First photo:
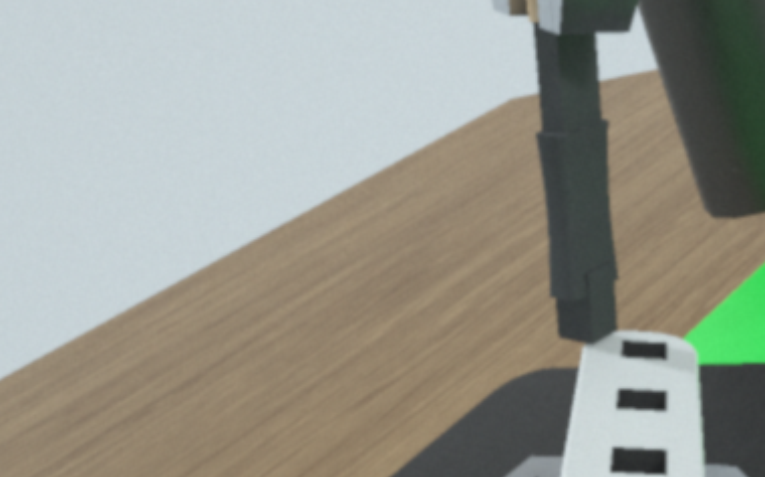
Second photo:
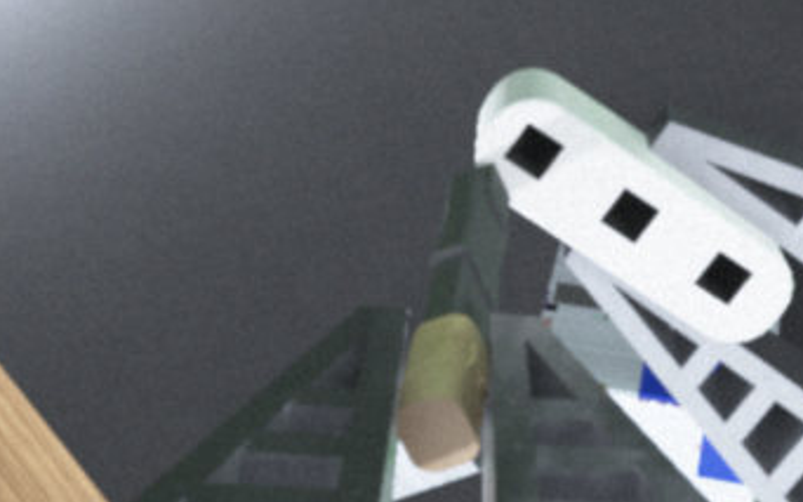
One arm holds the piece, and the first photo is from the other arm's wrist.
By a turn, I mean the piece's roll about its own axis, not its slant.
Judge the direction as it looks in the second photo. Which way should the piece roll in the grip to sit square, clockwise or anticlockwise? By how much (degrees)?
Clockwise, 27°
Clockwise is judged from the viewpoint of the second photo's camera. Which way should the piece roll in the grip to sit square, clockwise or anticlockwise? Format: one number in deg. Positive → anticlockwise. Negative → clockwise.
-27
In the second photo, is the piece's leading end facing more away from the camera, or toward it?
Away
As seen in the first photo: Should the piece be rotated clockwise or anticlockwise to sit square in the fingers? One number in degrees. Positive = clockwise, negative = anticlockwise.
27
